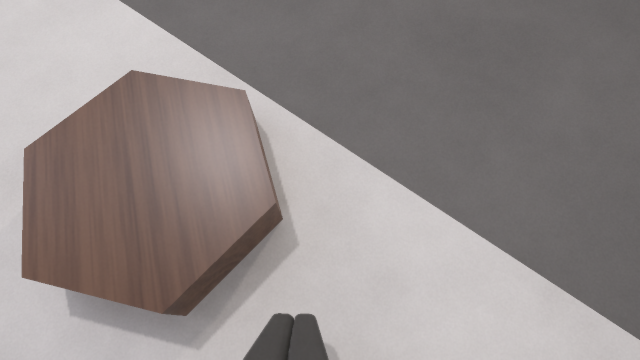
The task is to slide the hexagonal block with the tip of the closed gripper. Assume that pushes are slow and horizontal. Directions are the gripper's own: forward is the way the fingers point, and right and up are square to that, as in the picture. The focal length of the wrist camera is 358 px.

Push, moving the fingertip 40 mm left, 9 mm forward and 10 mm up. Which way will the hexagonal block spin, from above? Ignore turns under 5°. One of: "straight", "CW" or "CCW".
CW
